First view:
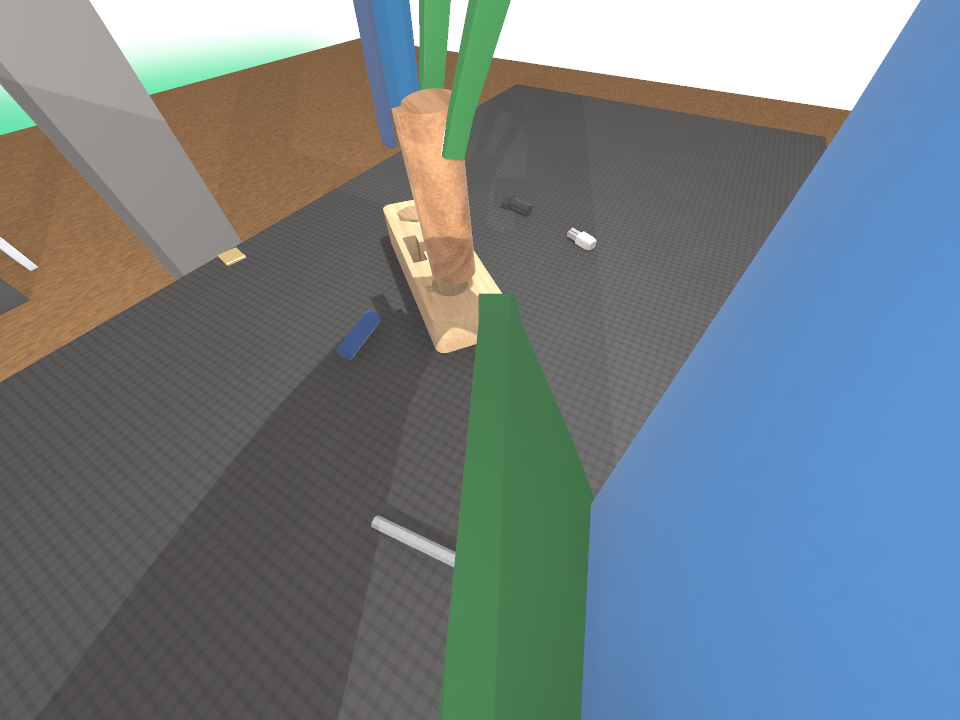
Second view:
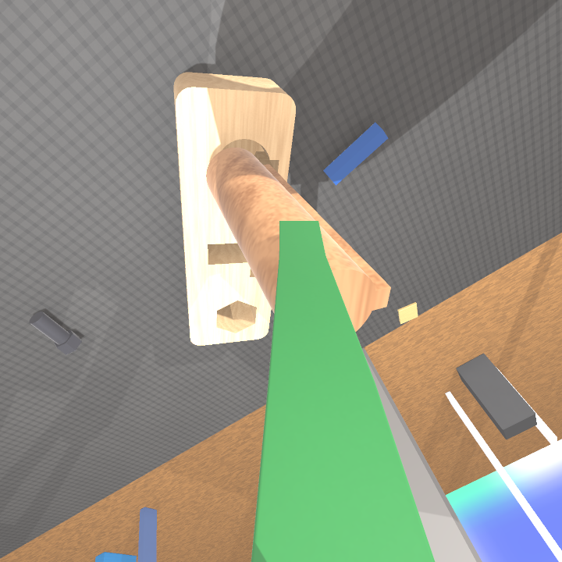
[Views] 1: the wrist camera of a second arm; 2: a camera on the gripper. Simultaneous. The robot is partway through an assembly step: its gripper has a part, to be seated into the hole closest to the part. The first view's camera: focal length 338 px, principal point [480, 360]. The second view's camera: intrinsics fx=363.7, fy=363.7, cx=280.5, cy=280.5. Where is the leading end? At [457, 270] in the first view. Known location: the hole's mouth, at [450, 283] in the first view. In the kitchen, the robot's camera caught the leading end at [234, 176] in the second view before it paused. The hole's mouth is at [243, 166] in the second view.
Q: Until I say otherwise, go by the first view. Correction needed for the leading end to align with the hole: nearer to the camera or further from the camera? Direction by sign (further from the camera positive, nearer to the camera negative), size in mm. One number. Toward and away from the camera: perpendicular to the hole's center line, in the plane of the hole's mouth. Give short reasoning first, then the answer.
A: The first view: leading end at [457, 270], hole at [450, 283]
The second view: leading end at [234, 176], hole at [243, 166]
Let g be the gap along the axis, d the offset away from the first view's camera, and s the offset to the right in the first view
s ≈ 7.2 mm
In the first view it looks 11.5 mm out along the axis: 0.77 g + 0.64 d - 0.01 s = 11.5
In the second view it looks -7.7 mm across the axis (right is positive): -0.68 d - 0.74 s = -7.7
Solving: g = 12.1 mm, d = 3.5 mm
Answer: -3.5

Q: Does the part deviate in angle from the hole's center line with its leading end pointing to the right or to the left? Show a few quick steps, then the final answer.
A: Leading end at [457, 270]
50 mm back along its center line: [449, 223]
If it were straight, that would be at [453, 219]
The difference has a component of 4.7 px to the left
At about 1.25 px/mm, that's 4.7 / 1.25 = 3.8 mm
Its tail end leans asin(3.8 / 50) = 4° that way, so its leading end points to the right
Answer: Right

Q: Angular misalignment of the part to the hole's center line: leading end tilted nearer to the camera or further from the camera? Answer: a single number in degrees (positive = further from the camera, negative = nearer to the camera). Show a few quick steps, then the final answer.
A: Leading end at [457, 270]
50 mm back along its center line: [449, 223]
If it were straight, that would be at [453, 219]
The difference has a component of 2.7 px nearer to the camera
At about 0.68 px/mm, that's 2.7 / 0.68 = 4.0 mm
Its tail end leans asin(4.0 / 50) = 5° that way, so its leading end points further from the camera
Answer: 5

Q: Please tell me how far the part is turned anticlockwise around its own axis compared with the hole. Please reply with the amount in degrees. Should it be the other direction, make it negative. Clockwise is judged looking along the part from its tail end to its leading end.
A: 6
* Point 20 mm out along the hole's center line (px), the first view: [448, 266]
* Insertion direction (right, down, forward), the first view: [0.00, 0.61, 0.80]
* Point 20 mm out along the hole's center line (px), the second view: [249, 179]
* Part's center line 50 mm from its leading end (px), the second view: [258, 210]
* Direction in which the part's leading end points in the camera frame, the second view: [-0.34, -0.56, 0.75]
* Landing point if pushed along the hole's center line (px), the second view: [231, 168]
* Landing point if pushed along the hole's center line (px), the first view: [457, 280]
